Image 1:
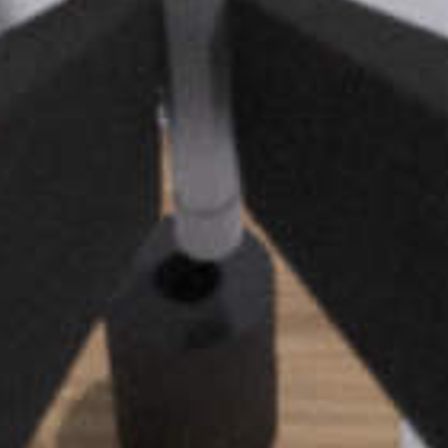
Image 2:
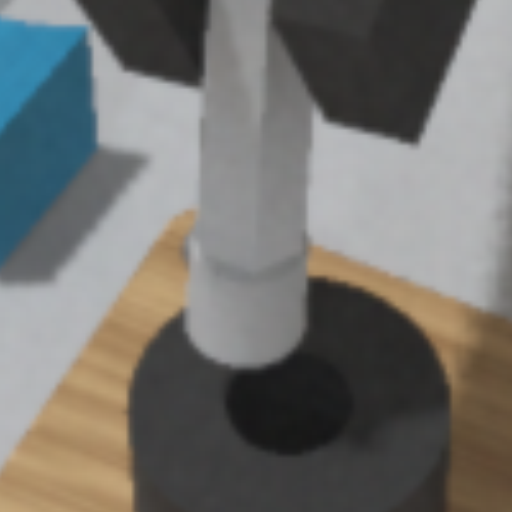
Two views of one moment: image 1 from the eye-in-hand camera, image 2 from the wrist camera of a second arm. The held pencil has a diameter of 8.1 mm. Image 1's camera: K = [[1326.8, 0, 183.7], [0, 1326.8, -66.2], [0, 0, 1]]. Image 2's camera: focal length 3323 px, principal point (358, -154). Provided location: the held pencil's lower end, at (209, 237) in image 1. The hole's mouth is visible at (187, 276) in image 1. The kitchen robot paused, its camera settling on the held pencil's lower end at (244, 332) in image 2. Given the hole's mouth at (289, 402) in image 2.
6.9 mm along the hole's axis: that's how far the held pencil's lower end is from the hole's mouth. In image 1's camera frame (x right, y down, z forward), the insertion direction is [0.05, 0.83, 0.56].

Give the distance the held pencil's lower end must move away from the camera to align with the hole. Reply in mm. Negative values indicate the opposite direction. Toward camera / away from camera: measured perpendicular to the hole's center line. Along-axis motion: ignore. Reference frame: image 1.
-0.1
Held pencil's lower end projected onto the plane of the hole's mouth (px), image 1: (211, 274)

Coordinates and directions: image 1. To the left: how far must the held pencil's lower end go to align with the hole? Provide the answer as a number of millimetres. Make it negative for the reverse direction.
3.2

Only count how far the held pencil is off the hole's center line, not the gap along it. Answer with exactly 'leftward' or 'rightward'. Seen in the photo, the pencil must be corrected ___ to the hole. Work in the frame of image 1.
leftward
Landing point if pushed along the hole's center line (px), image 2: (246, 392)
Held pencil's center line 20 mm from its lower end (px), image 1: (200, 132)
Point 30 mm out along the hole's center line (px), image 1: (174, 100)
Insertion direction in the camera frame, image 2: [0.00, 0.72, 0.70]
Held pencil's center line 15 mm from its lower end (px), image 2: (253, 177)

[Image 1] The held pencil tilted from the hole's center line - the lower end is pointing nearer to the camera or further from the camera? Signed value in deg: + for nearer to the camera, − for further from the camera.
-6

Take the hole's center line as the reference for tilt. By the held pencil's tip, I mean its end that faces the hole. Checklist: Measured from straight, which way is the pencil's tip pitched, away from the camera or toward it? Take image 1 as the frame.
The tip is pitched 6° away from the camera.
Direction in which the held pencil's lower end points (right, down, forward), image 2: [-0.06, 0.78, 0.62]
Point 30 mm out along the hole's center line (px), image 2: (284, 123)
